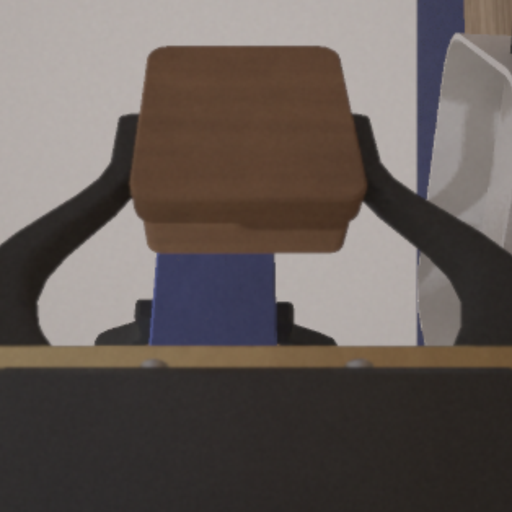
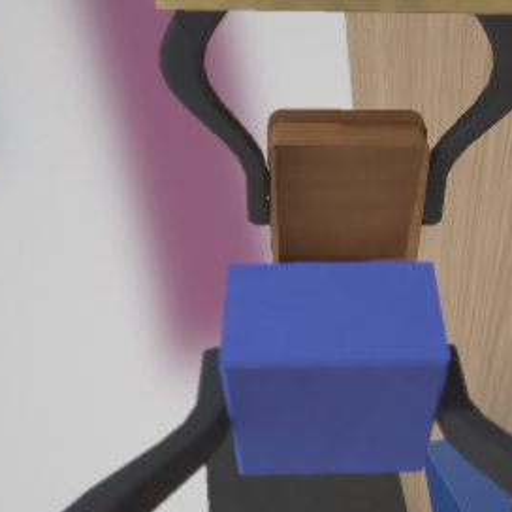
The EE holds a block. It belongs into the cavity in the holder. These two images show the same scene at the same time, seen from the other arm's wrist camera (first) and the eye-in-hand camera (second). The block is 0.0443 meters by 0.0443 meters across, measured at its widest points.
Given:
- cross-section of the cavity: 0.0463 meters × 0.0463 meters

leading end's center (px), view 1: (214, 307)
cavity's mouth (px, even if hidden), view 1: (243, 174)
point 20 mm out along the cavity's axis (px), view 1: (241, 215)
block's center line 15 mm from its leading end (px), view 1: (214, 316)
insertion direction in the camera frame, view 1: [0.00, -0.69, -0.72]
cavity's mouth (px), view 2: (347, 214)
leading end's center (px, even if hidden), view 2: (329, 326)
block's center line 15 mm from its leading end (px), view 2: (331, 376)
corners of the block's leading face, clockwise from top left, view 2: (233, 263), (427, 261), (407, 376), (248, 379)
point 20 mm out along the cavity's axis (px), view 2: (351, 244)
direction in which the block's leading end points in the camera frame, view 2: [-0.02, -0.78, 0.63]
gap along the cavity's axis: 69.4 mm
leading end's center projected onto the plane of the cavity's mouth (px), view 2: (320, 199)
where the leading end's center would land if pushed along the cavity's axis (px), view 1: (211, 189)
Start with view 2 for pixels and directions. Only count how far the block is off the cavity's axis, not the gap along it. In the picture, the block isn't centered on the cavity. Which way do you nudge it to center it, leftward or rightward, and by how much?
Rightward, 8.1 mm
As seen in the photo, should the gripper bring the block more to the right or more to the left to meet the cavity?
It should bring it more to the right.
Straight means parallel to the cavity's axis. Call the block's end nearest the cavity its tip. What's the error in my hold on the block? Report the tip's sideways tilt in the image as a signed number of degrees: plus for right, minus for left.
2°
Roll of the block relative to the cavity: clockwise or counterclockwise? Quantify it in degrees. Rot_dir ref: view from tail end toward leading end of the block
1° counterclockwise
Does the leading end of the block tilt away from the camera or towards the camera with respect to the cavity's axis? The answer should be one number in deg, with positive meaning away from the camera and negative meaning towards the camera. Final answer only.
-13
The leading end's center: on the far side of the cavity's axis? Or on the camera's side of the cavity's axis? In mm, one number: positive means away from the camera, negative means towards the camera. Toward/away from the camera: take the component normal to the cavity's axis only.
-6.4
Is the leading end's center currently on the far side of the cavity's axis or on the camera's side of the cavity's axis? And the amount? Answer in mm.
6.4 mm to the camera's side
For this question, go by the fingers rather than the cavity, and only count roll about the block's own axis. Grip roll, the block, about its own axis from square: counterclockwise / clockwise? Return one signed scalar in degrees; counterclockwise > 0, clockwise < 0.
0
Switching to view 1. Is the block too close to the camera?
Yes.
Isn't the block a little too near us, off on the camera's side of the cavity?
Yes
